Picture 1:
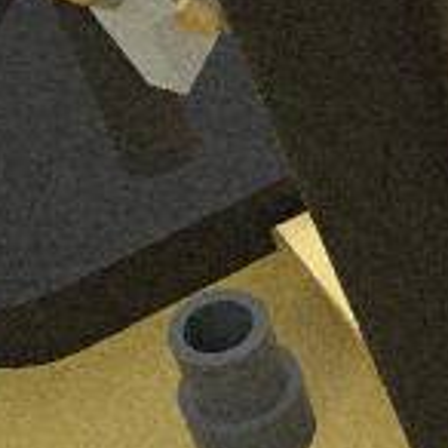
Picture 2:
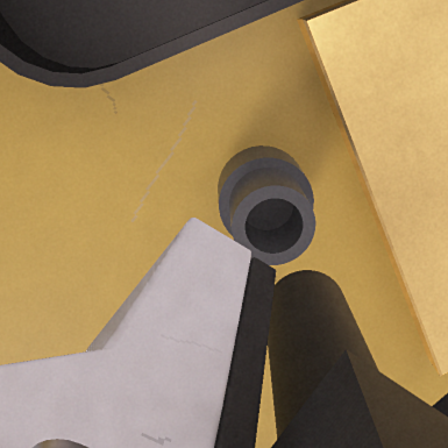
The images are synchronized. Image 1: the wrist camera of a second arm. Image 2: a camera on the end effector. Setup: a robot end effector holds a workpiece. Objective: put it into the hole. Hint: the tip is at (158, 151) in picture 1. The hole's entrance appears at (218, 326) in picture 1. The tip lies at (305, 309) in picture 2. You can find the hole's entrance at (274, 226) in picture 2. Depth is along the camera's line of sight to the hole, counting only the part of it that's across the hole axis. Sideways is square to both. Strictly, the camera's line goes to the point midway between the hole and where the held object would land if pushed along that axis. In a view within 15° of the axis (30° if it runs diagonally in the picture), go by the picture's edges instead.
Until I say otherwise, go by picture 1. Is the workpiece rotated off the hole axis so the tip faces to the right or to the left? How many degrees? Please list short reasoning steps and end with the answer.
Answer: Tip at (158, 151)
10 mm back along its center line: (134, 92)
If it were straight, that would be at (138, 95)
The difference has a component of 2.7 px to the left
At about 8.03 px/mm, that's 2.7 / 8.03 = 0.3 mm
Its back end leans asin(0.3 / 10) = 2° that way, so its tip points to the right
Final answer: 2 degrees right
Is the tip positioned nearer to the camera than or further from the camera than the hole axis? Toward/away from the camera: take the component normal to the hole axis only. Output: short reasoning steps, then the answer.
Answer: Picture 1: tip at (158, 151), hole at (218, 326)
Picture 2: tip at (305, 309), hole at (274, 226)
Let g be the gap along the axis, d the offset away from picture 1's camera, and s the offset to the right in picture 1
s ≈ 0.4 mm
In picture 1 it looks 24.8 mm out along the axis: 0.69 g + 0.73 d = 24.8
In picture 2 it looks 11.1 mm out along the axis: 0.33 g - 0.94 d + 0.11 s = 11.1
Solving: g = 35.3 mm, d = 0.6 mm
Final answer: further
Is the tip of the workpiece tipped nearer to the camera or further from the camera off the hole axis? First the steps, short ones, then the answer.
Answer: If it were straight, the workpiece would be seen about 49° from end-on
It's seen about 54° from end-on
Its back end leans 54 - 49 = 5° further from the camera, so its tip points nearer to the camera
Final answer: nearer
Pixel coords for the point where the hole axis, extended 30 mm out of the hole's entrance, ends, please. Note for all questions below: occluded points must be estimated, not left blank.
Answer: (167, 183)
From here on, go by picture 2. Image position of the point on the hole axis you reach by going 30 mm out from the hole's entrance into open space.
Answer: (297, 297)
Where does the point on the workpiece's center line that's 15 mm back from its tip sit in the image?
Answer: (320, 363)
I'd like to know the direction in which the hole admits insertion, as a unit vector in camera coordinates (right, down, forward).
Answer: [-0.22, -0.23, 0.95]
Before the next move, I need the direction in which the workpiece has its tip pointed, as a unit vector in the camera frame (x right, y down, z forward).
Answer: [-0.17, -0.15, 0.97]
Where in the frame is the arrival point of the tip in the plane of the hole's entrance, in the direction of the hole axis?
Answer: (275, 221)
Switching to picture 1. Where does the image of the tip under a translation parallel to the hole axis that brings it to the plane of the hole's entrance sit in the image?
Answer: (219, 322)
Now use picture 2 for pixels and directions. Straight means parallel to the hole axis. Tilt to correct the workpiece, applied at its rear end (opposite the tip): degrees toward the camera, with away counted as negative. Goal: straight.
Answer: -5°
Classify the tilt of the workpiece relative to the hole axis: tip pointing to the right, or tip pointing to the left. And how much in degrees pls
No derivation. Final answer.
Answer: 1 degree right
